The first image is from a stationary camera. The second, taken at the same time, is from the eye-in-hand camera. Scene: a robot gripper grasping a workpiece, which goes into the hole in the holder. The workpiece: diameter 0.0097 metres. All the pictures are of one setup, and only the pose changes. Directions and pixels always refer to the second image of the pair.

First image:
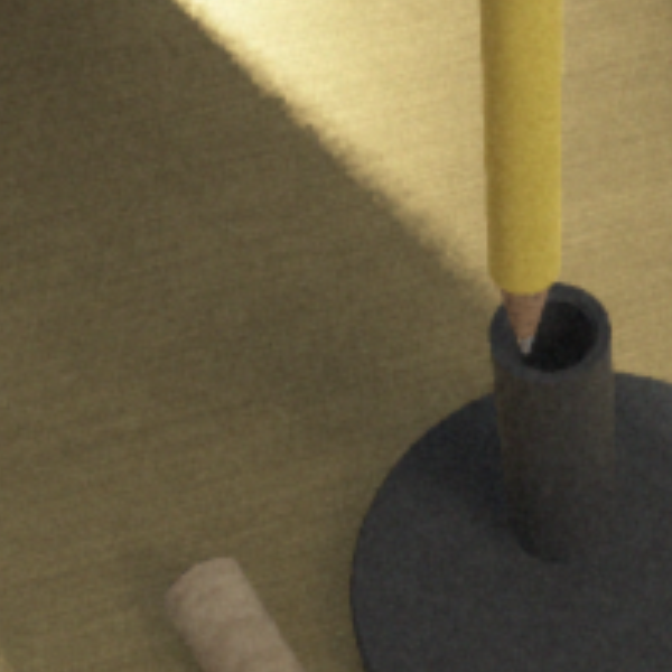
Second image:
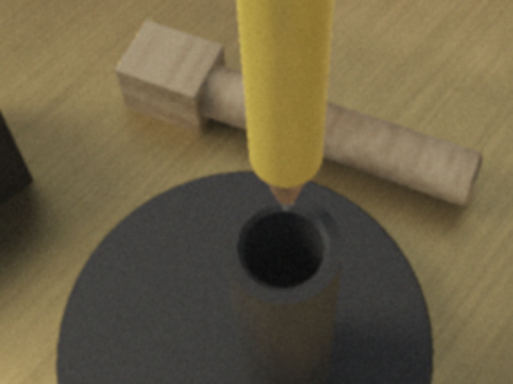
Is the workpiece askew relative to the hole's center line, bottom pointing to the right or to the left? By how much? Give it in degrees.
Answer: 0°
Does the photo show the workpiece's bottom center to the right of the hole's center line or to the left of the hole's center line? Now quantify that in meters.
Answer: right, 0.0005 m
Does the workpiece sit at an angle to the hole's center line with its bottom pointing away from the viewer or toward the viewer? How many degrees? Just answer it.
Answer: away, 4°

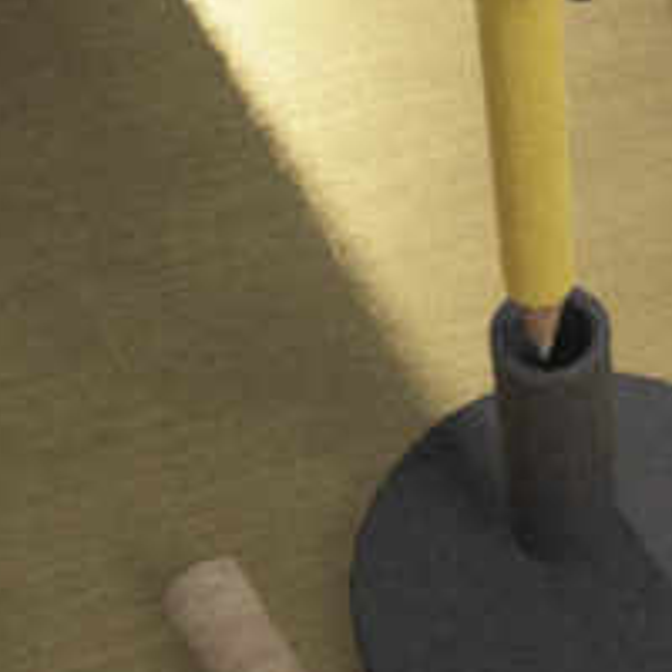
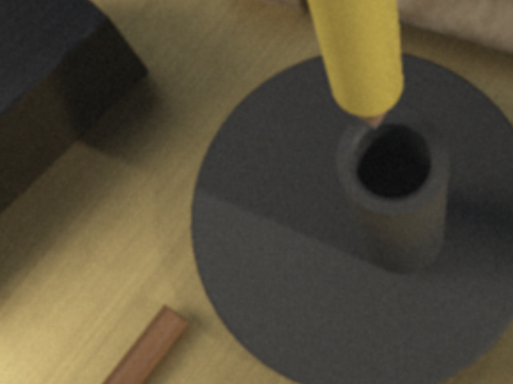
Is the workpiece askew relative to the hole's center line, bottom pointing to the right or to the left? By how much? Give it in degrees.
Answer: 0°
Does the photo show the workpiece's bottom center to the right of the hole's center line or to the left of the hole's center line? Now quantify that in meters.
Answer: left, 0.0020 m
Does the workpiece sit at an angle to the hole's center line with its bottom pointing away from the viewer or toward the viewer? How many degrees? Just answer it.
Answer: 0°

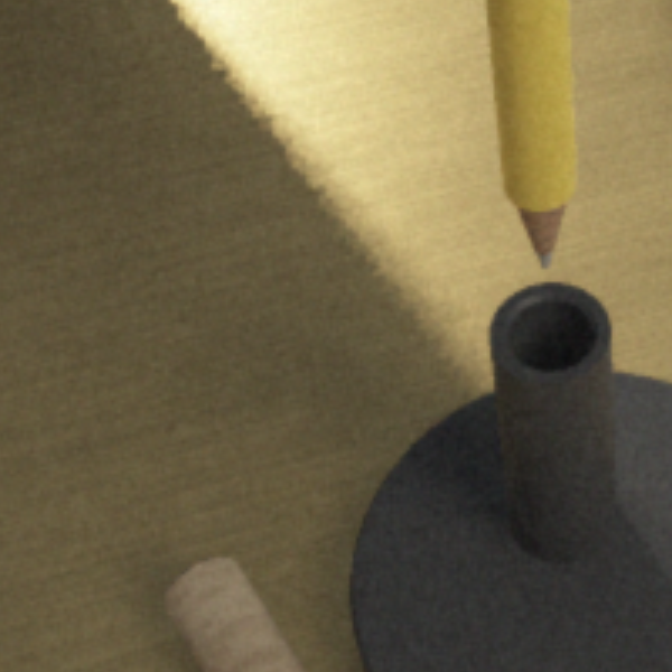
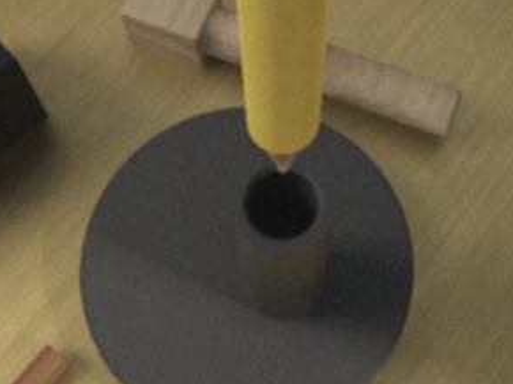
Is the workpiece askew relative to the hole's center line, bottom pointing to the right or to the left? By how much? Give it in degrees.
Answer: 0°
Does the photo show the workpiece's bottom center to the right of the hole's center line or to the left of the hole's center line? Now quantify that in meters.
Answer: 0.0000 m
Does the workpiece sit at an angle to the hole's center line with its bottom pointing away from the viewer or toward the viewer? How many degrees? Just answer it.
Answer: 0°

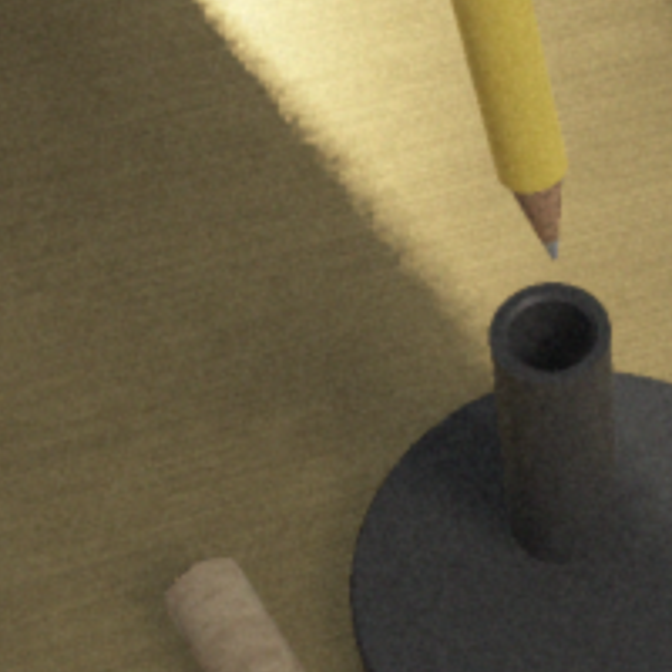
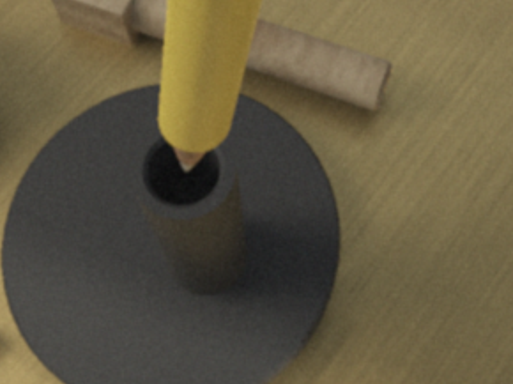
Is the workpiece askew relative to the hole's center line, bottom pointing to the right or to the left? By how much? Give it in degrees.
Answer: left, 8°
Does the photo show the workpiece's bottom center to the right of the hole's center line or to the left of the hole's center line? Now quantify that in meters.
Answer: right, 0.0005 m

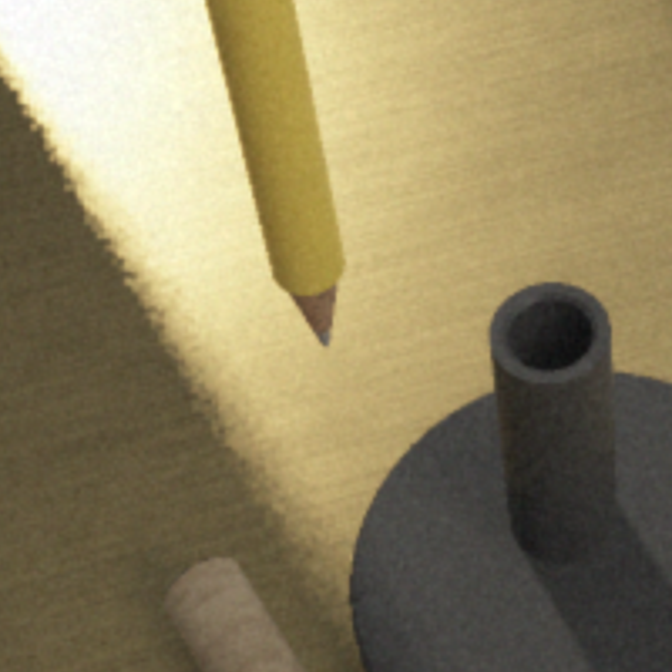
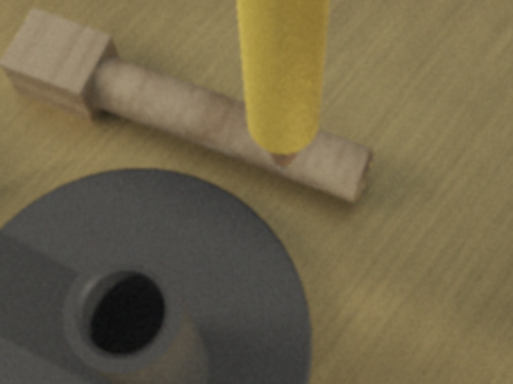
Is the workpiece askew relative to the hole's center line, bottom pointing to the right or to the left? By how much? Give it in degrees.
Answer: 0°
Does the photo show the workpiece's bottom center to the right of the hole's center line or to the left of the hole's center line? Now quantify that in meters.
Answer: right, 0.0285 m
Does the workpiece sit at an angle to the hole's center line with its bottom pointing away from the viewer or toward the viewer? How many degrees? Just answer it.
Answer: 0°
